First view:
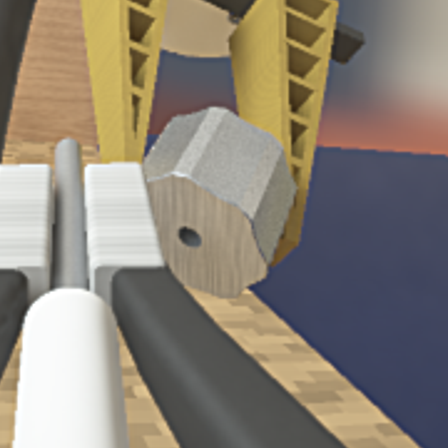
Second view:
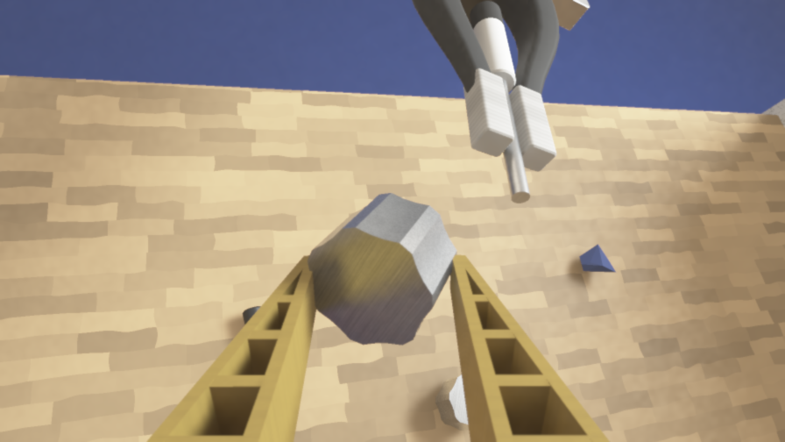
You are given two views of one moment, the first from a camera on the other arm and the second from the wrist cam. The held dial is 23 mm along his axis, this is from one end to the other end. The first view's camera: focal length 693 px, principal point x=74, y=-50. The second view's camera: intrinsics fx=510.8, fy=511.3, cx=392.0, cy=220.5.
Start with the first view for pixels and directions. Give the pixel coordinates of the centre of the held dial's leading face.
x=189, y=237
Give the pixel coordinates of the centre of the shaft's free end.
x=68, y=151
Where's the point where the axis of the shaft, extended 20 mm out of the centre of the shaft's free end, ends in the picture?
x=68, y=109
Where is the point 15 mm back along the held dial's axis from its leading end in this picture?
x=214, y=188
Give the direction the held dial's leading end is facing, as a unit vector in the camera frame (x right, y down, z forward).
[-0.49, 0.39, -0.77]
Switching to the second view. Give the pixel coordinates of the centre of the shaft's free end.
x=520, y=197
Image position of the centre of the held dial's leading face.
x=399, y=248
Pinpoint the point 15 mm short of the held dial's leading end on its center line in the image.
x=379, y=274
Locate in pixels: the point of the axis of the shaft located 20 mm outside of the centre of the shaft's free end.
x=533, y=261
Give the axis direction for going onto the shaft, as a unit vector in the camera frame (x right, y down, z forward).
[0.00, -0.80, 0.60]
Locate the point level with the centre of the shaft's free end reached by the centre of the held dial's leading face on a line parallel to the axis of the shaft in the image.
x=399, y=221
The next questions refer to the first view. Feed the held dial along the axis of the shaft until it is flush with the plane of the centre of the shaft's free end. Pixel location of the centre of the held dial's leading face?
x=197, y=264
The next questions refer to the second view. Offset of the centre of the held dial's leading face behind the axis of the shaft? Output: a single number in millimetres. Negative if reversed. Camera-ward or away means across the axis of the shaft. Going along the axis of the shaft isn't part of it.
5.4
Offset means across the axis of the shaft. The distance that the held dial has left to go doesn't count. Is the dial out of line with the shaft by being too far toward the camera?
No
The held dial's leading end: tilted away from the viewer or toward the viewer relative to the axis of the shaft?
away
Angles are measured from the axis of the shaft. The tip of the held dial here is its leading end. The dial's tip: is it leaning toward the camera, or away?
away
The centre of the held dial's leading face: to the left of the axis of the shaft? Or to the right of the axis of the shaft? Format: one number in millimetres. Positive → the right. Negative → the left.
-33.5
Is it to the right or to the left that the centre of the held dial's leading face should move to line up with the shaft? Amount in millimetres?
33.5 mm right
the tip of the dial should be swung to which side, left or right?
left
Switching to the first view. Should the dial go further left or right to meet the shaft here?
left
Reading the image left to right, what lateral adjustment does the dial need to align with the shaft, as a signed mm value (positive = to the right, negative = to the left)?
-20.1 mm
